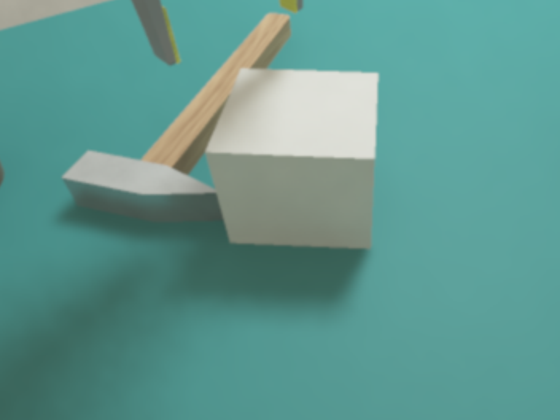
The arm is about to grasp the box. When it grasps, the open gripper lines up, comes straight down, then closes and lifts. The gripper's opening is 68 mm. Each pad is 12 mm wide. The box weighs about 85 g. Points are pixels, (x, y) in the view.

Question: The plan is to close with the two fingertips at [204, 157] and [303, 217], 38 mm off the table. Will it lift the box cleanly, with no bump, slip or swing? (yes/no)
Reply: no
